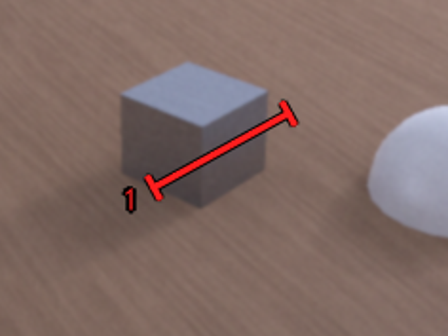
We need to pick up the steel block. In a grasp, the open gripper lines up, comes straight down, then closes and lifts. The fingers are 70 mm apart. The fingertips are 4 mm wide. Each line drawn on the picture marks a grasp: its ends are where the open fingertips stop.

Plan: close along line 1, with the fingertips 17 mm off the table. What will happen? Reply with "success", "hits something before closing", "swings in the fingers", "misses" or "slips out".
success
